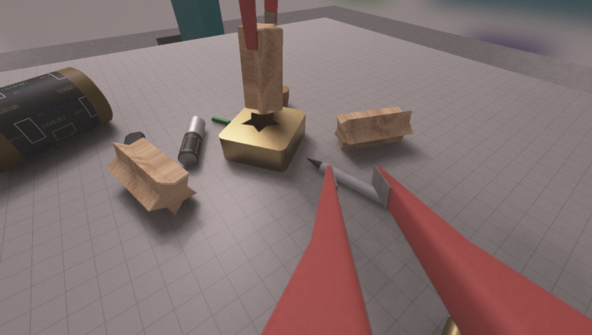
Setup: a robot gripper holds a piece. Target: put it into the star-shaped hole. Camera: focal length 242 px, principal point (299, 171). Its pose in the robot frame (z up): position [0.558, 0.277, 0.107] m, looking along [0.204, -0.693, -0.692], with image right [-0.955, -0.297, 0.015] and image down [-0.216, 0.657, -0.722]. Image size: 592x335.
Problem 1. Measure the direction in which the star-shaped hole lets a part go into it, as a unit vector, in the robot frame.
[0.00, 0.00, -1.00]
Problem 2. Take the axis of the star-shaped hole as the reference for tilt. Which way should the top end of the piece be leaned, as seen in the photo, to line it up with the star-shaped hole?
Left
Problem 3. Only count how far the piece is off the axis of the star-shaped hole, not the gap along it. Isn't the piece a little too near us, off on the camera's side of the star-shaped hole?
No
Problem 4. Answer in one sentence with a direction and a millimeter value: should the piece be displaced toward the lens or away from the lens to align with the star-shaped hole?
It should be displaced 13.0 mm toward the lens.
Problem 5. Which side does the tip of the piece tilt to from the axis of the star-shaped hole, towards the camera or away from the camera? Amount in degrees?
Towards, 5 degrees
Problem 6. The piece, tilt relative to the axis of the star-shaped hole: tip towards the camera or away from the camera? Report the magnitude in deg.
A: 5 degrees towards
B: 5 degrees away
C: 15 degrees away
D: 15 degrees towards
A
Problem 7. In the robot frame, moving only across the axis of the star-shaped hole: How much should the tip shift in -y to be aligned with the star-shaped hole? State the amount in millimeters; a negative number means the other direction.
-14.0
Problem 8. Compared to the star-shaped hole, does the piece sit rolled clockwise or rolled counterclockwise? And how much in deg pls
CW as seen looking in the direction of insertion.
Clockwise, 2 degrees
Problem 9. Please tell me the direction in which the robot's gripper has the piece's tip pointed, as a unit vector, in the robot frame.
[0.01, 0.09, -1.00]
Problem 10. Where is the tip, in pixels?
(264, 107)
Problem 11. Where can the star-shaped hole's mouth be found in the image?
(261, 120)
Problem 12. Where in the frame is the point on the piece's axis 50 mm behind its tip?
(262, 56)
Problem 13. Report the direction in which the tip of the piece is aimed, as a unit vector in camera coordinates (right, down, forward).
[-0.05, 0.78, 0.63]
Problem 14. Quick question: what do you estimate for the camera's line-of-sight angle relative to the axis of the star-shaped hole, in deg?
58 degrees
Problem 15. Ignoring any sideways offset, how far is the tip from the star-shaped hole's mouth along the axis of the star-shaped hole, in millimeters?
8.4 mm
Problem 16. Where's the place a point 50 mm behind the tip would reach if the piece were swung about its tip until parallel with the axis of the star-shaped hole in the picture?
(260, 57)
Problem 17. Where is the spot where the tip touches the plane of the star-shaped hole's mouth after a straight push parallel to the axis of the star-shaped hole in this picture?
(265, 114)
